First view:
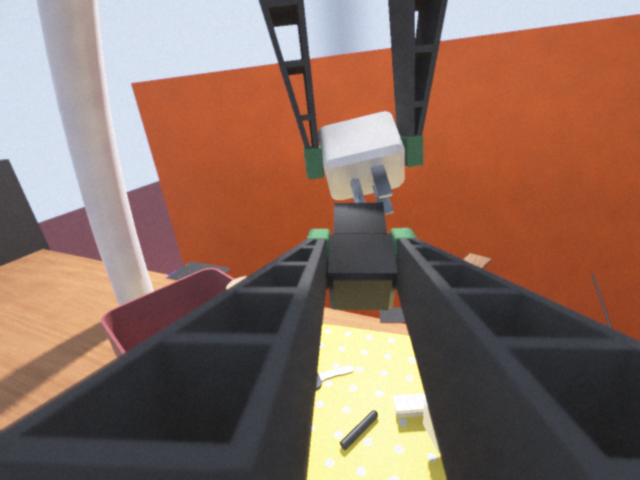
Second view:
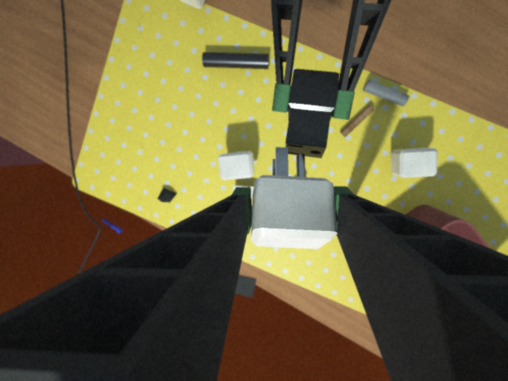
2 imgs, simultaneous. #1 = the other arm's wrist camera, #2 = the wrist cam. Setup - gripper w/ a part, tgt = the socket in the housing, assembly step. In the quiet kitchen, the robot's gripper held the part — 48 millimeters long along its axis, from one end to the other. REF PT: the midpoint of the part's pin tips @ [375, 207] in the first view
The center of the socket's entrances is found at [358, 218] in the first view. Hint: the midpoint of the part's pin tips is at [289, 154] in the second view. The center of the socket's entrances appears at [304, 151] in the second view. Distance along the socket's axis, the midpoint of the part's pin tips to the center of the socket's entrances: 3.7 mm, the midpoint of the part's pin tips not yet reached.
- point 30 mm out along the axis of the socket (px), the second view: [296, 205]

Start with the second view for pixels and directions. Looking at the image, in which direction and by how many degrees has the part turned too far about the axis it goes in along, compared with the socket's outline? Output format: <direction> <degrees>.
clockwise 8

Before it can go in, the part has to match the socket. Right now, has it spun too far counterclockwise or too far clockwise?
clockwise
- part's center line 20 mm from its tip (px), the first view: [366, 175]
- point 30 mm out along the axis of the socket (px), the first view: [356, 179]

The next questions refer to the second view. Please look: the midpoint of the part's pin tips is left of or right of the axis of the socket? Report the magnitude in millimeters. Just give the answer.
7.6 mm left

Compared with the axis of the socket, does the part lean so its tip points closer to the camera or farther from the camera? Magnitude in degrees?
11° farther

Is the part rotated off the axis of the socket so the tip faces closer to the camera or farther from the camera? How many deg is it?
11° farther
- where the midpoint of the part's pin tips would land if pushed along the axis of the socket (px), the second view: [290, 147]
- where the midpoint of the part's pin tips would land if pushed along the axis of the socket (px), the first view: [375, 213]

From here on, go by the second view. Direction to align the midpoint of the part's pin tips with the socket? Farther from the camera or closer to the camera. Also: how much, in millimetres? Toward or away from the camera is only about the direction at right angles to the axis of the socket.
2.7 mm farther

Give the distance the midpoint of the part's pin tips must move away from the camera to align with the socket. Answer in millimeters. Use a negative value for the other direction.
2.7
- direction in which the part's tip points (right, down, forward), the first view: [0.12, 0.82, -0.56]

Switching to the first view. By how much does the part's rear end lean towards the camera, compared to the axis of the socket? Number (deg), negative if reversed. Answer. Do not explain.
12

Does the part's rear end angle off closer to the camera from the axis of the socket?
yes
